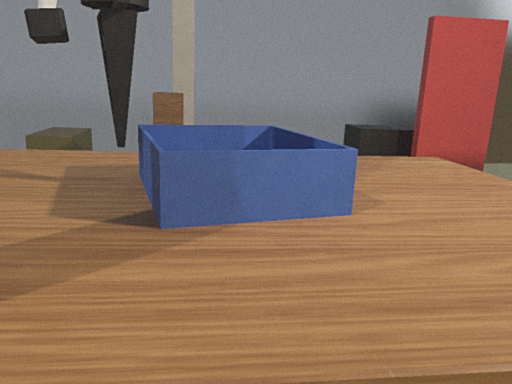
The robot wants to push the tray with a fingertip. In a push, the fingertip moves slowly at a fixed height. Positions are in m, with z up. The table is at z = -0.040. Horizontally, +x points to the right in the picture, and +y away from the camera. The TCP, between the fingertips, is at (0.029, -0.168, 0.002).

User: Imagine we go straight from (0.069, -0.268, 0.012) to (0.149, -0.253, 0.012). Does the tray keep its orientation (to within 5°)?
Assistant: No
